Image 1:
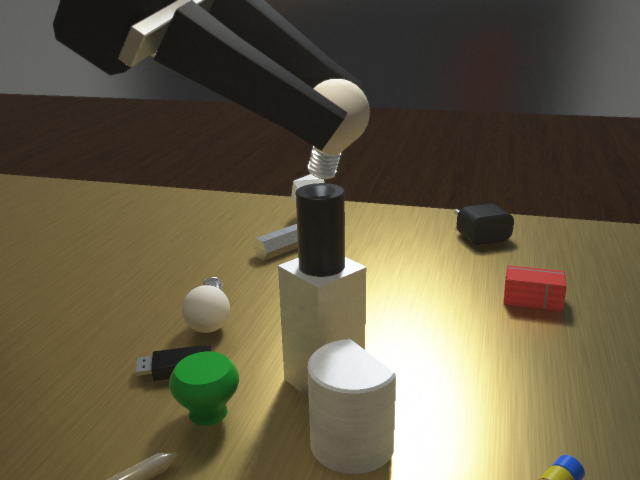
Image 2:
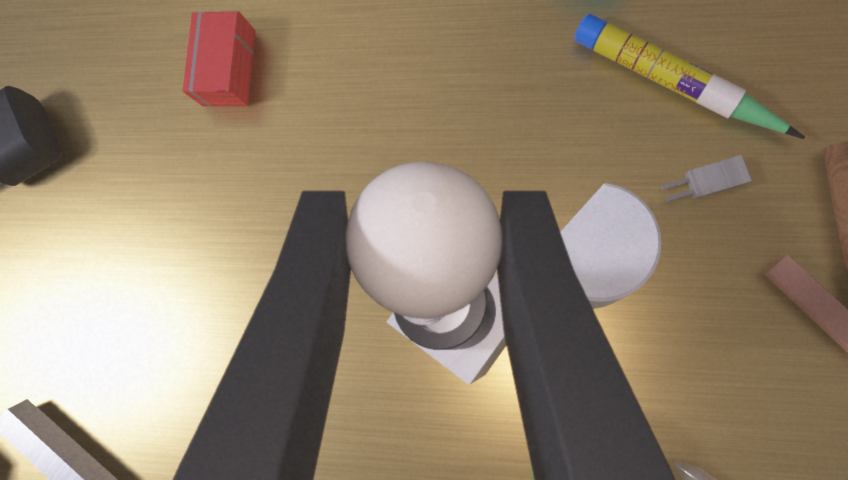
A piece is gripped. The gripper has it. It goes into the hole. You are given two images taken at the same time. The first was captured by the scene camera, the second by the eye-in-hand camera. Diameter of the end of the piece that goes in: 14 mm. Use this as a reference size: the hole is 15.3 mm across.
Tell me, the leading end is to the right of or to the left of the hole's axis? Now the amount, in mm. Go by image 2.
left, 2.3 mm
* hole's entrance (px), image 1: [320, 190]
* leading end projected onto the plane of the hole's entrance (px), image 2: [429, 300]

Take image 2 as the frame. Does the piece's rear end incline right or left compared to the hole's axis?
right

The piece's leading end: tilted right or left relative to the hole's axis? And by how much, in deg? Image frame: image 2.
left, 8.9°
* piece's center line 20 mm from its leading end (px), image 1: [330, 135]
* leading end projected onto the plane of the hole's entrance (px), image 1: [321, 189]
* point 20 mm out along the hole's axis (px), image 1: [319, 150]
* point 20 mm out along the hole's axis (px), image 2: [426, 295]
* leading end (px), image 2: [424, 298]
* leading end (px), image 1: [321, 171]

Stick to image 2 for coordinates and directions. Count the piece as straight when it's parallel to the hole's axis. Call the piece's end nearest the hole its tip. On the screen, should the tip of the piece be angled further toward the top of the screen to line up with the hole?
Yes

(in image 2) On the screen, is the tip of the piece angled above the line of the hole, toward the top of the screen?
No
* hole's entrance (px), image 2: [439, 301]

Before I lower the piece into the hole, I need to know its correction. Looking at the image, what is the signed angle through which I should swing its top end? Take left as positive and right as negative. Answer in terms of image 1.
13.7°

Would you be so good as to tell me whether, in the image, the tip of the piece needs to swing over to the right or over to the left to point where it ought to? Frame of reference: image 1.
It needs to swing 13.7° over to the right.
